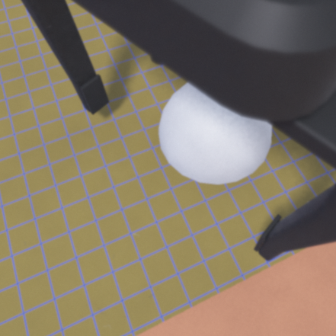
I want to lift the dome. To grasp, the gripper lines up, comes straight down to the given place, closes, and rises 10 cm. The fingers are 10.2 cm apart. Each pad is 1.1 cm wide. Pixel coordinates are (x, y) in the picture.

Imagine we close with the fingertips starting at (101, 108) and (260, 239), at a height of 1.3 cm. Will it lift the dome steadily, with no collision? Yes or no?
No
